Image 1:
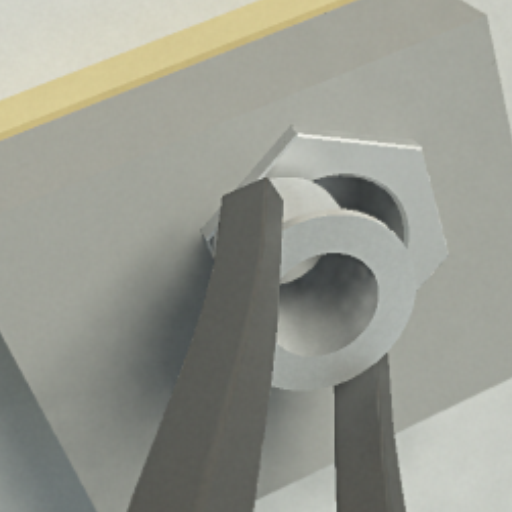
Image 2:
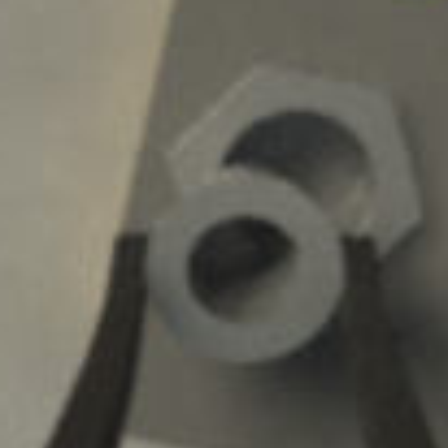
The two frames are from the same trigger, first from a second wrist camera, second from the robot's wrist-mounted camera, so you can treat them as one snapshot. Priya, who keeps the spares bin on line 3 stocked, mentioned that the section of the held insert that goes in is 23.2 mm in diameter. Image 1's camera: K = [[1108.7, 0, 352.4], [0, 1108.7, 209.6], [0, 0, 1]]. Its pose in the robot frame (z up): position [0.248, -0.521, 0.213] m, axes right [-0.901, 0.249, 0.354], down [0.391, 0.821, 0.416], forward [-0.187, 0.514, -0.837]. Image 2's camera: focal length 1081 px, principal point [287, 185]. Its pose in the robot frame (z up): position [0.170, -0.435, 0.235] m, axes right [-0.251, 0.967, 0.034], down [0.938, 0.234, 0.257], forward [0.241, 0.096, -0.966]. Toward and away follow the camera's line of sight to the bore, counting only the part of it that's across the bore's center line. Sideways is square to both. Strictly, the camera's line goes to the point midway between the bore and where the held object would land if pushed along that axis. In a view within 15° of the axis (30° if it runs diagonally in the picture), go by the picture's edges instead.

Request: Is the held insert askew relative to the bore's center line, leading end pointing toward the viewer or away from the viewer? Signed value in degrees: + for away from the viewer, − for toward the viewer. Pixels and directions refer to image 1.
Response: -1
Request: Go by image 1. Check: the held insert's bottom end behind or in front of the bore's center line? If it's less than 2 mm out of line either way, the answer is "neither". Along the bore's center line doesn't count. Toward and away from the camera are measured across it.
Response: In front
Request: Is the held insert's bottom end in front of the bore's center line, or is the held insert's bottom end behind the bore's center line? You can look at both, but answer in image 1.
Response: In front
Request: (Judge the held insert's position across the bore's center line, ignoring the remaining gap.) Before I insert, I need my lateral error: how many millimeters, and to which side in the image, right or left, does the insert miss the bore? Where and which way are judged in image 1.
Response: 7 mm, left
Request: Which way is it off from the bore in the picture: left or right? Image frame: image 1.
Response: Left
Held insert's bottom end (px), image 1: [278, 238]
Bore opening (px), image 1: [334, 248]
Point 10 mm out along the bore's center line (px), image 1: [354, 274]
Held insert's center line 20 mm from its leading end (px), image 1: [316, 295]
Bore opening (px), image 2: [297, 187]
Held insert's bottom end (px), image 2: [243, 227]
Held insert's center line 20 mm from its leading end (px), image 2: [244, 264]
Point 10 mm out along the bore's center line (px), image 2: [299, 203]
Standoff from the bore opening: 2 mm
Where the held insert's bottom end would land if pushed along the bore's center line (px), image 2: [243, 225]
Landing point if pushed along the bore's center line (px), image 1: [275, 234]
